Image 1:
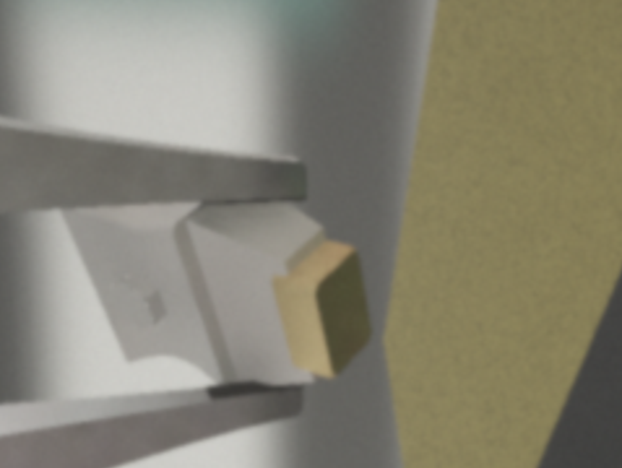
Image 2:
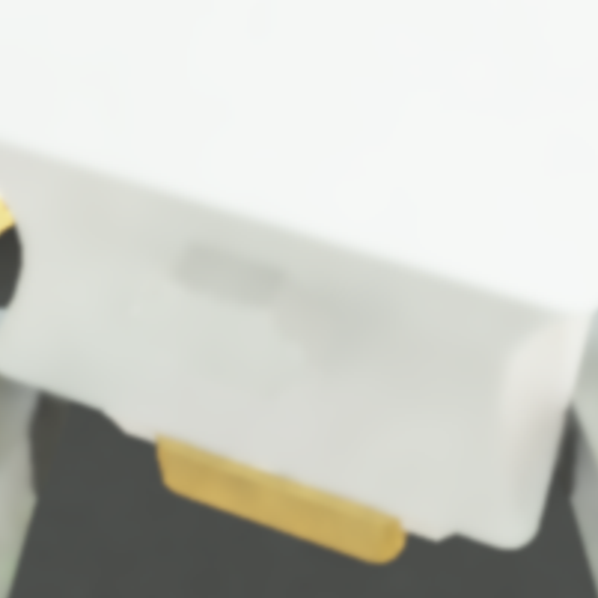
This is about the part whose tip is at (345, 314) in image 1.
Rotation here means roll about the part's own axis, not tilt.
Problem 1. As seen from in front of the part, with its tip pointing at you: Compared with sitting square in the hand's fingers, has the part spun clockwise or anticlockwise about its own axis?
anticlockwise

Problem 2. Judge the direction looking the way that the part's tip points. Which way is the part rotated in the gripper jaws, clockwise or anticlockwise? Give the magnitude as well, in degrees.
clockwise, 19.9°

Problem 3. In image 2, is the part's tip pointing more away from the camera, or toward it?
away

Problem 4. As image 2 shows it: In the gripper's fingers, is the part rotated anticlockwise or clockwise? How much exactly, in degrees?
clockwise, 19.9°
